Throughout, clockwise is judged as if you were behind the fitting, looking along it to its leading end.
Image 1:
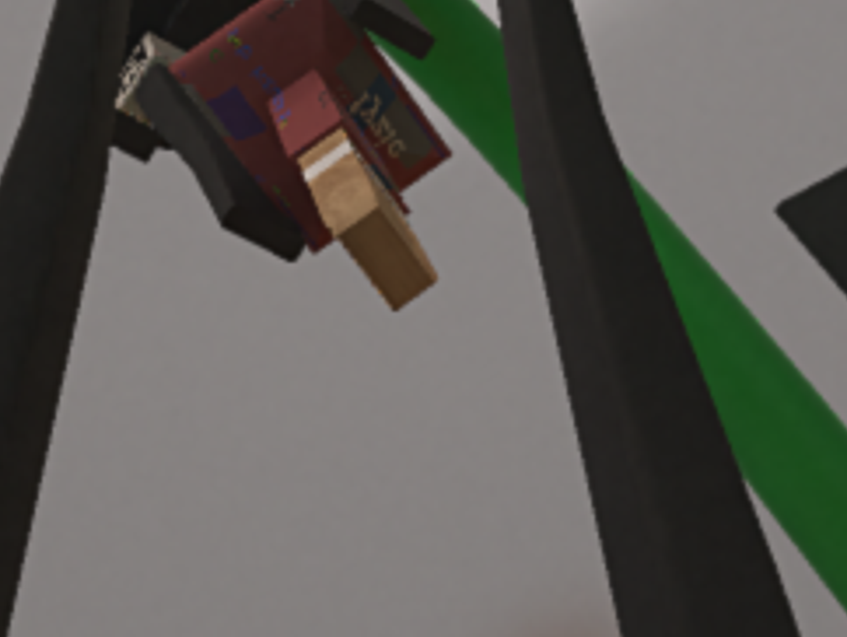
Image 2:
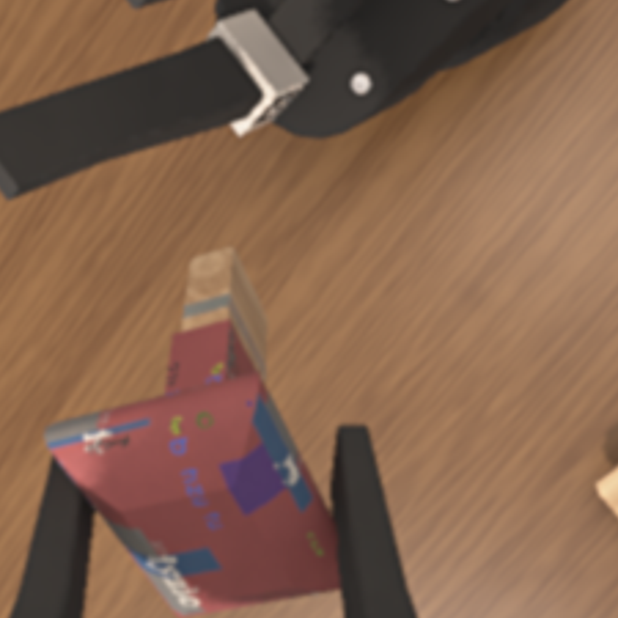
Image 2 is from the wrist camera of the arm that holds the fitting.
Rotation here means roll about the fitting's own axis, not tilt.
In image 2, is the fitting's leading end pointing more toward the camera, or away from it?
Away
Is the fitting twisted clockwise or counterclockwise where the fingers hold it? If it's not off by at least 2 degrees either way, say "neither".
Counterclockwise
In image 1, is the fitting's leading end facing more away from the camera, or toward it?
Toward
